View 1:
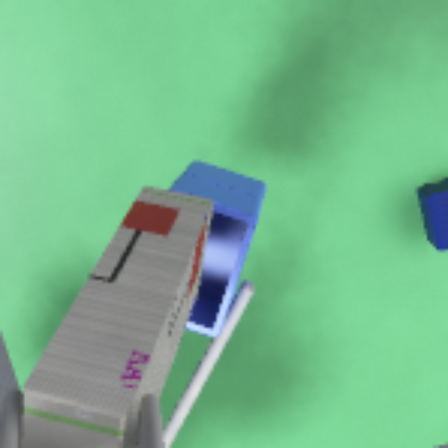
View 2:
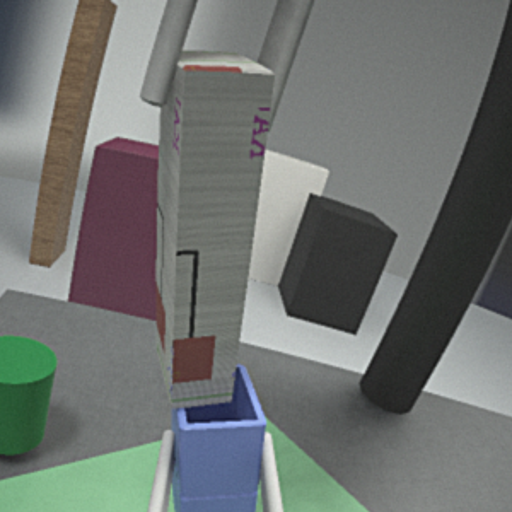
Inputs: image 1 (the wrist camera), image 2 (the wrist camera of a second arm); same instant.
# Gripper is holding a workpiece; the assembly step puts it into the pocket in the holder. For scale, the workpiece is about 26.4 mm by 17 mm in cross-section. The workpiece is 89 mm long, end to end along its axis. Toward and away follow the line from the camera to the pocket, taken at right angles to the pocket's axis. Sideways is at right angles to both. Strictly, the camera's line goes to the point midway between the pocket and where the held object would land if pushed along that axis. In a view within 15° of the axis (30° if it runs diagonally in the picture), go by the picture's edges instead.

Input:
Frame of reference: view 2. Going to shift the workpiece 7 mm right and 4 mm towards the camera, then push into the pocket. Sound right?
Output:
Not yet. Swing the workpiece's tail end 2 degrees left and 12 degrees away from the camera, pivoting on its tip. Roll it 6 degrees clockwise, as seen from its tail end. Then make that move, and slide it straight in.

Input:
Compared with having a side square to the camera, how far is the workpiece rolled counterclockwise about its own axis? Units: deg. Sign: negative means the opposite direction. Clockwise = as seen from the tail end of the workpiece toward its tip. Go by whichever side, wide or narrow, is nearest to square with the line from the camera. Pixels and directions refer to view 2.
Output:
+14

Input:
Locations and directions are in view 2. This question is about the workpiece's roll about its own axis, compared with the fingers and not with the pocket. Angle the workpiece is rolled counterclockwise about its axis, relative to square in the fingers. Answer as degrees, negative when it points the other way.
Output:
-4
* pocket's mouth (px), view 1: (193, 264)
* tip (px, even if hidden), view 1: (171, 240)
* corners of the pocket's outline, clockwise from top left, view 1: (171, 197), (248, 222), (213, 329), (139, 305)
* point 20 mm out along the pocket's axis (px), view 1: (182, 285)
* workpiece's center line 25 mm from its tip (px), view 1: (149, 287)
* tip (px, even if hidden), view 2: (191, 374)
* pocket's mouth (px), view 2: (215, 393)
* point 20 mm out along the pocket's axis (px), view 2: (218, 331)
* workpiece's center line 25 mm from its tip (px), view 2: (196, 305)
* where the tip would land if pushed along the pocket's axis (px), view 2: (191, 385)
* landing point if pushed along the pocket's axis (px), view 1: (173, 237)

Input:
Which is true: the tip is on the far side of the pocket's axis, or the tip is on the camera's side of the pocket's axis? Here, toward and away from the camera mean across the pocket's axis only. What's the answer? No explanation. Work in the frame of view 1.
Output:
camera's side

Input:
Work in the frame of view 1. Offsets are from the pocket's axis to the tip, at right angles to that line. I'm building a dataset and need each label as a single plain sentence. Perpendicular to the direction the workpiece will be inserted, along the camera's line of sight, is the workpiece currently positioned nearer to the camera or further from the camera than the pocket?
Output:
It is positioned nearer to the camera.
